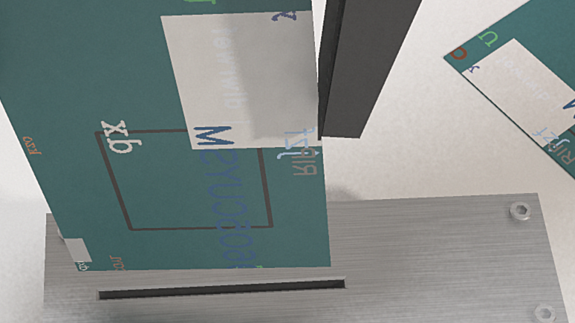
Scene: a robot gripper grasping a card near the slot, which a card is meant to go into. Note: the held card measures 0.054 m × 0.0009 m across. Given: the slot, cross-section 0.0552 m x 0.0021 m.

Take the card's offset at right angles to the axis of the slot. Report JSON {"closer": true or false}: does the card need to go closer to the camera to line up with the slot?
{"closer": false}
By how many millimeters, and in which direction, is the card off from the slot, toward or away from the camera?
1.7 mm toward the camera
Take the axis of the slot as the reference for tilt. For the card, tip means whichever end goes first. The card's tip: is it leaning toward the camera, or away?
toward
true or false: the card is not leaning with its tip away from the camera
true
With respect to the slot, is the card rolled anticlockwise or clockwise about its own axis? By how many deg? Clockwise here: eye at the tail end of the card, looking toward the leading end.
clockwise, 6°
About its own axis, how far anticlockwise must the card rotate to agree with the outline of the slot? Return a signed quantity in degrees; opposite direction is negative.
+6
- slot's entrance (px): (222, 288)
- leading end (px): (203, 267)
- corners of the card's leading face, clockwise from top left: (85, 268), (324, 263), (324, 267), (85, 271)
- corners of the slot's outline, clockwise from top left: (99, 290), (343, 278), (344, 286), (99, 298)
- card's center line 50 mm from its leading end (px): (165, 124)
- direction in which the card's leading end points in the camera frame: [0.08, 0.55, 0.83]
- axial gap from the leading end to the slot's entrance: 13.2 mm
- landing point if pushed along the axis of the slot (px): (203, 295)
